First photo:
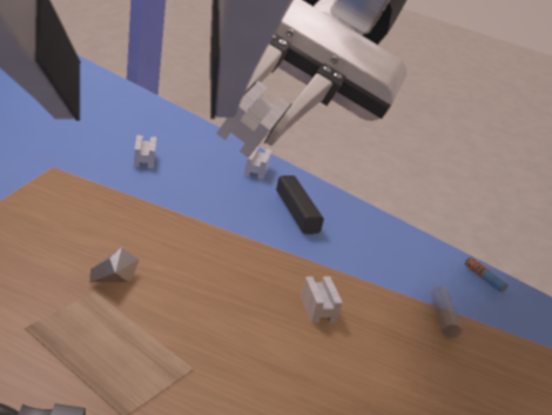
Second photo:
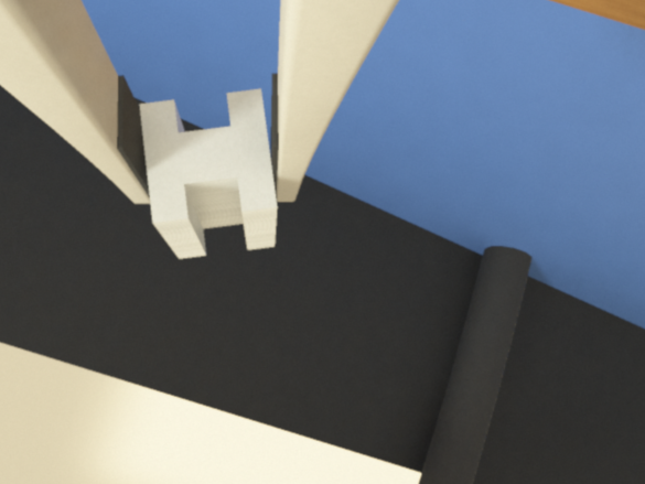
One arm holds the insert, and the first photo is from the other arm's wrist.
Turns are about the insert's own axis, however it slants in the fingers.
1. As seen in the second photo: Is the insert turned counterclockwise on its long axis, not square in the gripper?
Yes
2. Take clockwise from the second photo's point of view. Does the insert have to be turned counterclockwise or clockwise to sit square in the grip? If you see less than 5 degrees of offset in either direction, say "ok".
Clockwise
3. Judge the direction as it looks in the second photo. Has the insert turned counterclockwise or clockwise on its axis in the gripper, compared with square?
Counterclockwise
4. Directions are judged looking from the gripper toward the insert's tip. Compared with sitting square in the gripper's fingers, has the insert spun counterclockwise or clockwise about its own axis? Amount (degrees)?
7 degrees counterclockwise
